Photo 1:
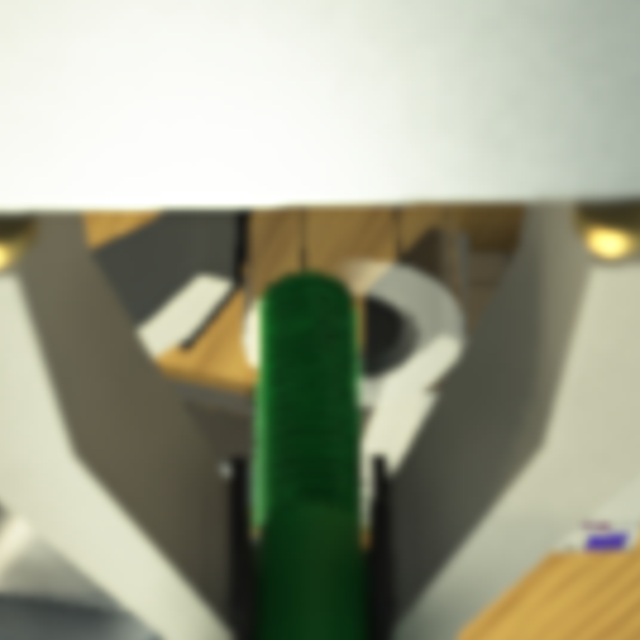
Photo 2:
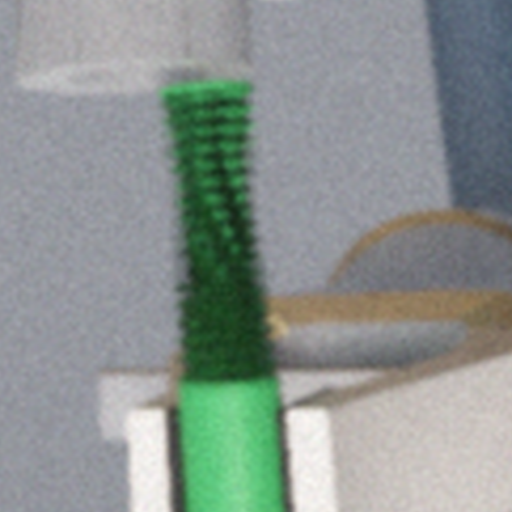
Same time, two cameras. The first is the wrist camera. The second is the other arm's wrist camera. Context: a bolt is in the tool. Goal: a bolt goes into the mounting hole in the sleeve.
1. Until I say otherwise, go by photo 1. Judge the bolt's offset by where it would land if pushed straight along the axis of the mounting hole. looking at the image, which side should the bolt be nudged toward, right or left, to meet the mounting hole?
right
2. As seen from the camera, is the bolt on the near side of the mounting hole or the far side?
near
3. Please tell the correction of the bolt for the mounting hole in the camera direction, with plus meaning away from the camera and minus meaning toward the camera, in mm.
+7.6 mm
